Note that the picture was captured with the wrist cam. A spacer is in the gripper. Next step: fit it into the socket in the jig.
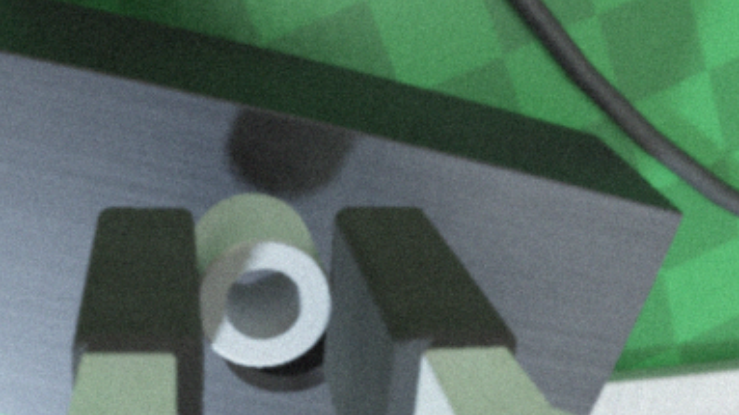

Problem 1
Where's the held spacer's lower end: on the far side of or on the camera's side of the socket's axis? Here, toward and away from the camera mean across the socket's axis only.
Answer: camera's side
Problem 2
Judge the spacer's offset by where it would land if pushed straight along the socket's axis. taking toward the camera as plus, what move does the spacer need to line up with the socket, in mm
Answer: -18.4 mm
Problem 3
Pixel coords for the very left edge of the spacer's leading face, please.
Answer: [190, 265]
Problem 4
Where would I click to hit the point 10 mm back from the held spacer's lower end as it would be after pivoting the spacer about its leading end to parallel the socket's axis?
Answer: [256, 290]
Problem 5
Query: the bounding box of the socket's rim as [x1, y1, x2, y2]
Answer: [231, 282, 347, 383]
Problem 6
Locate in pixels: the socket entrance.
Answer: [289, 334]
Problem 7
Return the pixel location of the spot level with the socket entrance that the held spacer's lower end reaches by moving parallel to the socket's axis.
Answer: [245, 224]
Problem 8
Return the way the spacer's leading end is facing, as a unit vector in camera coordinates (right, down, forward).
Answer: [-0.01, -0.28, 0.96]
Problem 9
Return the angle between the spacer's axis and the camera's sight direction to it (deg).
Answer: 21
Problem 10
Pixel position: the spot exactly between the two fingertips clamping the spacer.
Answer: [261, 297]
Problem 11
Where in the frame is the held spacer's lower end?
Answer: [250, 252]
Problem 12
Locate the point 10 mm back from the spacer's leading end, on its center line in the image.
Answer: [258, 281]
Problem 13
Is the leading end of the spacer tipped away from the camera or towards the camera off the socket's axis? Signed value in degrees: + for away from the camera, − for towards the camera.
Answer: +6
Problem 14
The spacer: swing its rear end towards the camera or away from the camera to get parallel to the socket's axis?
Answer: away
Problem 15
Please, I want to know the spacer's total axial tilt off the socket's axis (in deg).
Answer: 6
